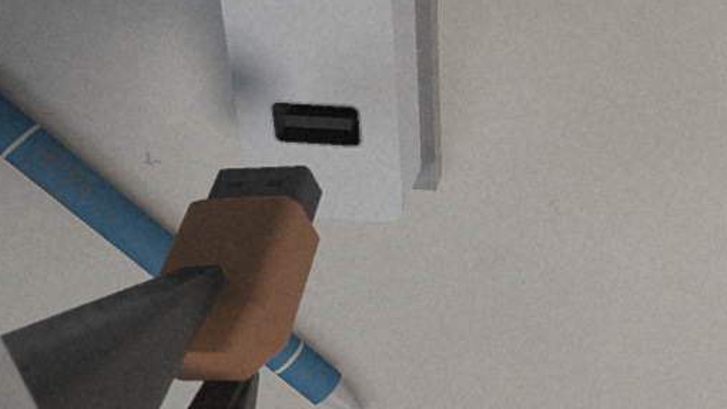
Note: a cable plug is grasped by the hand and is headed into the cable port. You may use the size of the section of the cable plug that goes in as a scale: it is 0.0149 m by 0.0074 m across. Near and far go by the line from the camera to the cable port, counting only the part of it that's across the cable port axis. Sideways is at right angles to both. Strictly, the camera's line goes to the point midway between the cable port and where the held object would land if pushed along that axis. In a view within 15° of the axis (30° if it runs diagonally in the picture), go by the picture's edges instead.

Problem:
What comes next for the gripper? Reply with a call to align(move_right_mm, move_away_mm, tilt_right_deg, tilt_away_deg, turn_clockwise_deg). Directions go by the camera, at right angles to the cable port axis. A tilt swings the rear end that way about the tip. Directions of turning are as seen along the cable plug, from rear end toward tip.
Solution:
align(0.7, 0.5, -11, -17, 9)

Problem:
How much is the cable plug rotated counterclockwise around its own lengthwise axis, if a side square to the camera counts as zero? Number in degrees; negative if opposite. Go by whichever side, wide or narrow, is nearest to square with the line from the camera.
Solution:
33
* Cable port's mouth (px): (316, 124)
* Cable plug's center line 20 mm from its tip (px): (231, 288)
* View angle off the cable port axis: 32°
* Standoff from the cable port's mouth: 22.0 mm
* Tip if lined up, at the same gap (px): (274, 185)
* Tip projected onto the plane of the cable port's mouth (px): (314, 120)
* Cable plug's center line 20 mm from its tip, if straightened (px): (221, 252)
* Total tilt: 21°
